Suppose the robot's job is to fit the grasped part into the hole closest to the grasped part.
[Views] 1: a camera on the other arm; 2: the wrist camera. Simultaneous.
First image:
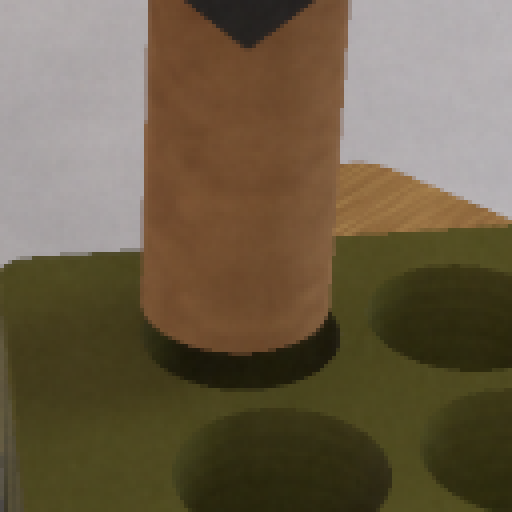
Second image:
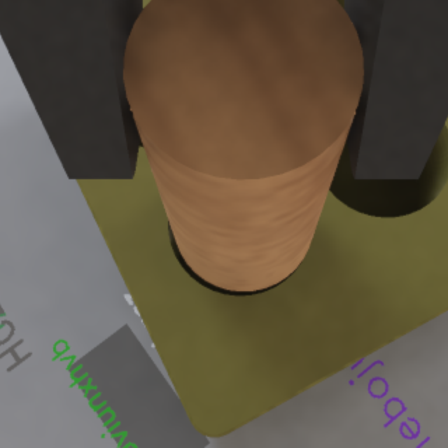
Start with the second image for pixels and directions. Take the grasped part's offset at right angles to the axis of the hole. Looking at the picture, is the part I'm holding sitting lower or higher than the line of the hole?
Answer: lower
